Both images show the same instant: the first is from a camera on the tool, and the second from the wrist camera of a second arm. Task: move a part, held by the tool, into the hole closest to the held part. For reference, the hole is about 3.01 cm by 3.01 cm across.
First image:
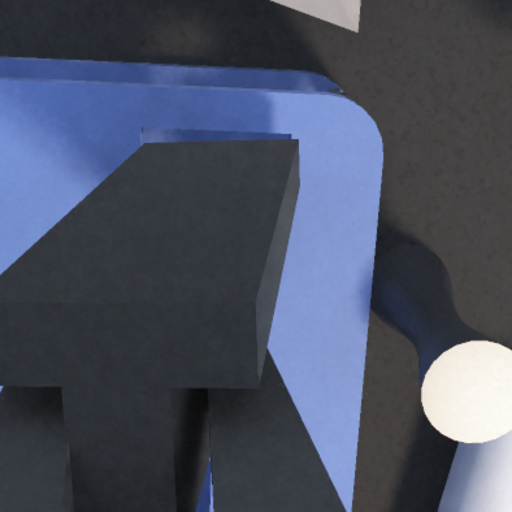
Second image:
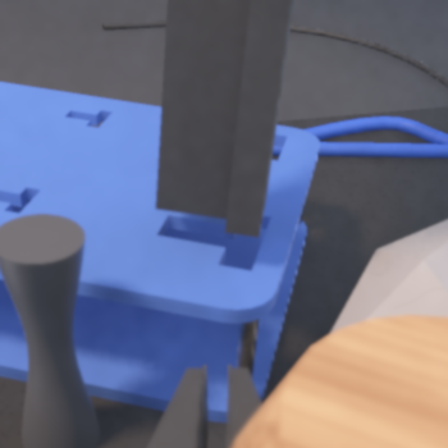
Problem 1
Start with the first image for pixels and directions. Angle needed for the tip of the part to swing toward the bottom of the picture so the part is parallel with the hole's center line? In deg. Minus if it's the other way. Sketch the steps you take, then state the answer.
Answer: Tip at [224, 216]
50 mm back along its center line: [188, 292]
If it were straight, that would be at [236, 298]
The difference has a component of 5.0 px toward the top of the picture
At about 6.34 px/mm, that's 5.0 / 6.34 = 0.8 mm
Its back end leans asin(0.8 / 50) = 1° that way, so its tip points toward the bottom of the picture
Answer: -1

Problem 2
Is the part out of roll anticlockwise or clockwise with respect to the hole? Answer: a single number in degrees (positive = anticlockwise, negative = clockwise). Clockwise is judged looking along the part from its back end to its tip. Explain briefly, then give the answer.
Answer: Across its tip, its midline runs from [148, 217] to [300, 215]
Matched to the hole, that would run from [148, 210] to [300, 222]
So it's rolled about 6° anticlockwise
Answer: 6

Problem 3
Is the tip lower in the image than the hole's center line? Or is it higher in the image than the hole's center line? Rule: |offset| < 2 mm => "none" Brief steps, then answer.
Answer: Tip at [224, 216], hole at [212, 203]
Gap along the axis ≈ 9.3 mm
Pushed straight in, it lands at [222, 205]
Its miss has a component of 1.3 px toward the bottom of the picture
Scale that way ≈ 4.79 px/mm
Offset = 1.3 / 4.79 = 0.3 mm
Answer: none

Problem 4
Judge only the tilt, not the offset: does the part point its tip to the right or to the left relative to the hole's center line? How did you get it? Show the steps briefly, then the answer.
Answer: Tip at [224, 216]
50 mm back along its center line: [188, 292]
If it were straight, that would be at [236, 298]
The difference has a component of 48.7 px to the left
At about 6.66 px/mm, that's 48.7 / 6.66 = 7.3 mm
Its back end leans asin(7.3 / 50) = 8° that way, so its tip points to the right
Answer: Right
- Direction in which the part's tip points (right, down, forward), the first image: [0.15, -0.21, 0.97]
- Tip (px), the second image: [211, 209]
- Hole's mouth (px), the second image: [211, 233]
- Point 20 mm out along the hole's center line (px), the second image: [215, 172]
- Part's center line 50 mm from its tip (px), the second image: [229, 22]
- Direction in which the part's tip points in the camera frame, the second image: [-0.11, 0.86, 0.49]
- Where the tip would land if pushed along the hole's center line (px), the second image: [209, 236]

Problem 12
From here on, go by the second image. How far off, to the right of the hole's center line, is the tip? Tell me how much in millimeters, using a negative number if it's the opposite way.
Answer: -0.6

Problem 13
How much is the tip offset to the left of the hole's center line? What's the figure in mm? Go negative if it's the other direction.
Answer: 0.6
